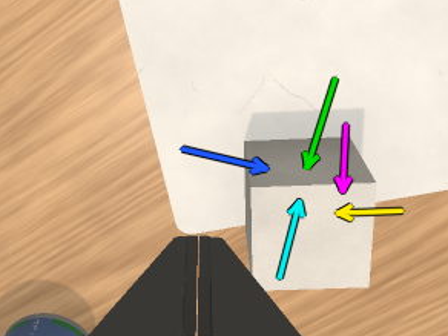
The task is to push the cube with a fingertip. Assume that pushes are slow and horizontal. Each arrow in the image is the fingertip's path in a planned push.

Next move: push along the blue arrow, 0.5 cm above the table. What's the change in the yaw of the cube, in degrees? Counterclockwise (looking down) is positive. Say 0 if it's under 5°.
-15
